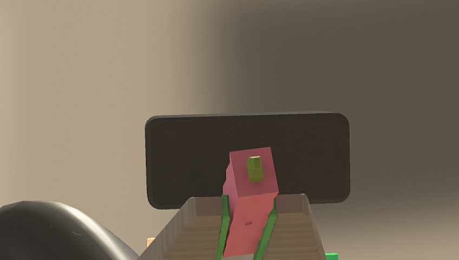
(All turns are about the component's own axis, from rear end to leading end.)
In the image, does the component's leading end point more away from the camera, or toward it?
Toward
